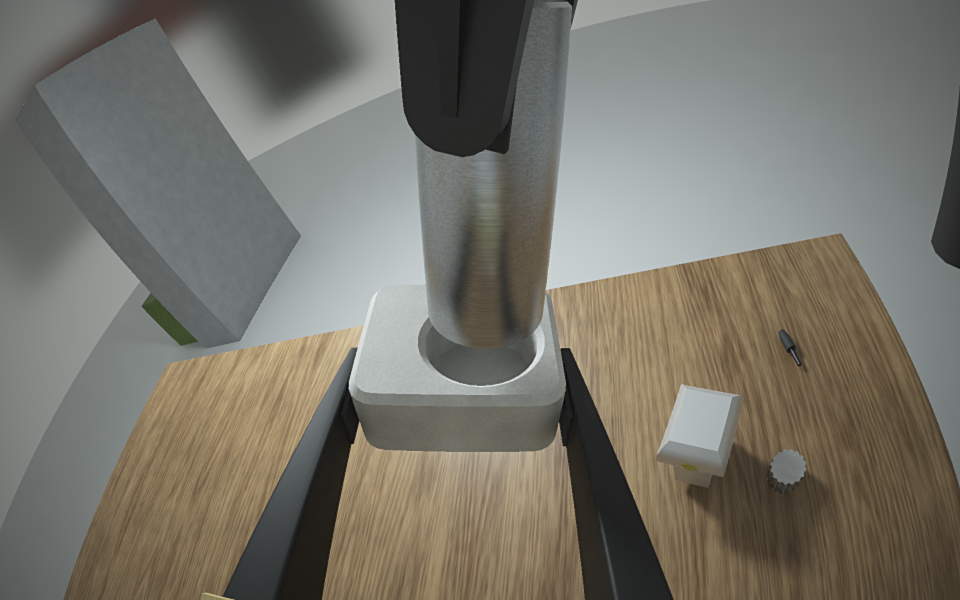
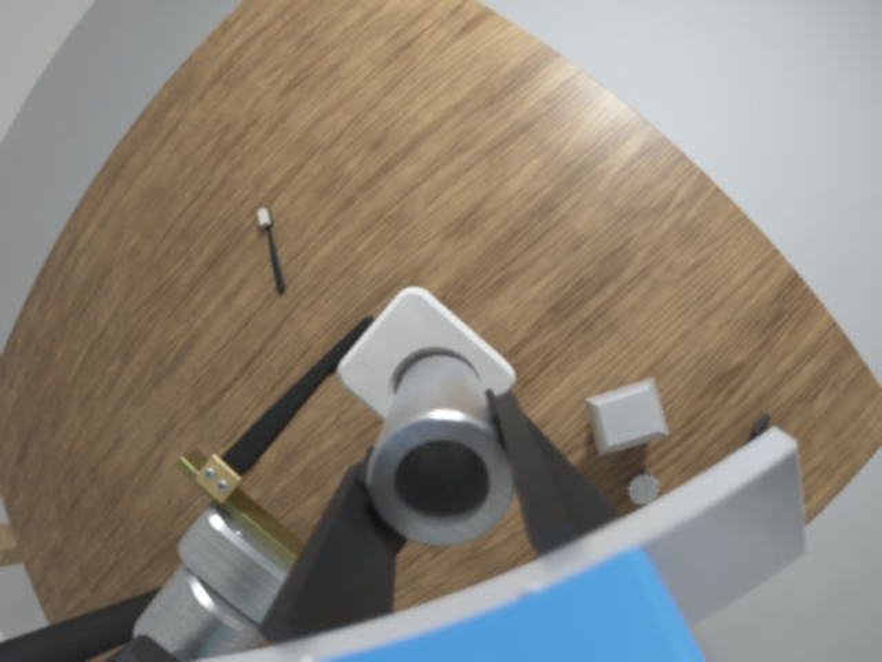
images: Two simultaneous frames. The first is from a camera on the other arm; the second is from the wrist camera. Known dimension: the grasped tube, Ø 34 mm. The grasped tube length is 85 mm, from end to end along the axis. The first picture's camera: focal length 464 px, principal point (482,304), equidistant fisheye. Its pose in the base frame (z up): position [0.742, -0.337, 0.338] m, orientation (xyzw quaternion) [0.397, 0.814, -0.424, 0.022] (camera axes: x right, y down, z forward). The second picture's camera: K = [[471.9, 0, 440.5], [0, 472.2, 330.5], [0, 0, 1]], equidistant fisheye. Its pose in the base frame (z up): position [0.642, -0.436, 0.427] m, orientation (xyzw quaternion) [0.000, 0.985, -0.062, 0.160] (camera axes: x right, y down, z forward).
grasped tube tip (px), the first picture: (485,307)
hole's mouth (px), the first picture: (481,337)
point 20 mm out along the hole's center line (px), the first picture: (481,286)
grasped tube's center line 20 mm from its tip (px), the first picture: (486,250)
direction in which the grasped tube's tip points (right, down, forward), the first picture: [-0.01, 0.76, 0.65]
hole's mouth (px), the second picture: (435,393)
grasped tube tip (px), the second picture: (440,397)
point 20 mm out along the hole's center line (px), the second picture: (434,404)
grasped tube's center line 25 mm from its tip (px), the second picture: (440,414)
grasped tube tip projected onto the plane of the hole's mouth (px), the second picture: (440,392)
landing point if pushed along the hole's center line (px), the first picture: (485,334)

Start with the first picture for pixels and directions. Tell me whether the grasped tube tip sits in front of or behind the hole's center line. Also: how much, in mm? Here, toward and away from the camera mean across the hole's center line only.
2 mm behind

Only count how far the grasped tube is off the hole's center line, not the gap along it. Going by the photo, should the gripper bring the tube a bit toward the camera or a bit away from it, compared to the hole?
A bit toward the camera, 2 mm.

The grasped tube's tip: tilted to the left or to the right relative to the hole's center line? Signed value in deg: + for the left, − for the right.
0

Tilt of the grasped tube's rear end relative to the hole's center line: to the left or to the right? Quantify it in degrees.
0°

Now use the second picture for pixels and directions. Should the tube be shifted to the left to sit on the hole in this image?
Yes
